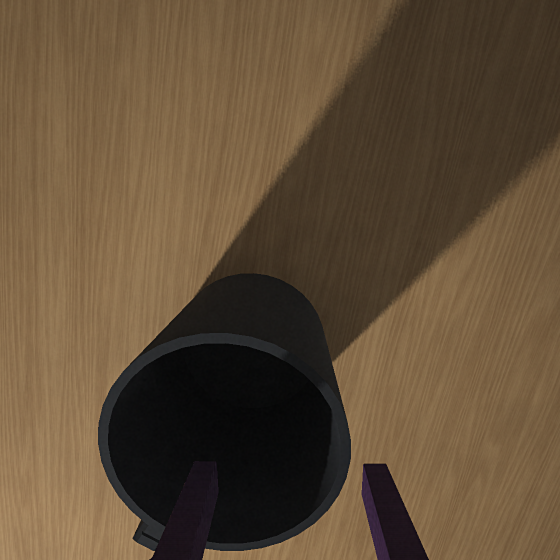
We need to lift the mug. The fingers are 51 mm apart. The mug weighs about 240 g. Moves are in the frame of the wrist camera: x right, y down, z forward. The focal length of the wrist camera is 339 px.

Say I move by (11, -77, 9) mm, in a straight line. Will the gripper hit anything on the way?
Yes.

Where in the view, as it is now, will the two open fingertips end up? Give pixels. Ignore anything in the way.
(251, 262) and (385, 262)

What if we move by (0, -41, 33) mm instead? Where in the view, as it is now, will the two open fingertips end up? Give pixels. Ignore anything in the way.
(231, 345) and (344, 345)

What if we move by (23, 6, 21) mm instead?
(281, 461) and (405, 463)

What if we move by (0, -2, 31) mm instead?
(230, 432) and (345, 433)
